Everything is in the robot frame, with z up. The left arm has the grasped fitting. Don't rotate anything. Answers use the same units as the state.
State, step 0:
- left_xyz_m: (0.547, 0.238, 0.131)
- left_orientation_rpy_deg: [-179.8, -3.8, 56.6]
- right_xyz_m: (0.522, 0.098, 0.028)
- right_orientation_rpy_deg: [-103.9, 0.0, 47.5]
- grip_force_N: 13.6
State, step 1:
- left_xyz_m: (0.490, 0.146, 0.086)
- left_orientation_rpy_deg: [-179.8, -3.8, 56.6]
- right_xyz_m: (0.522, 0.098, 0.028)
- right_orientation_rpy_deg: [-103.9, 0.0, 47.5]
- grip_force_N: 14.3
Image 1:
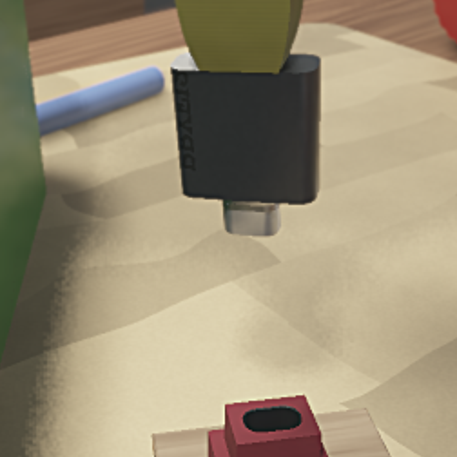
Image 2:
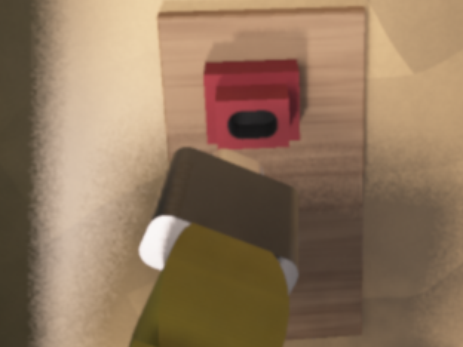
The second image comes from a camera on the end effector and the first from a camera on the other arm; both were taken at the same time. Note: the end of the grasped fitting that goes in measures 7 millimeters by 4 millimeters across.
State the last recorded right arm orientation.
[-103.9, 0.0, 47.5]
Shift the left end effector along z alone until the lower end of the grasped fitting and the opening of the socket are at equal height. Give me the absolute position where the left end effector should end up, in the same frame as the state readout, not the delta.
(0.490, 0.146, 0.061)
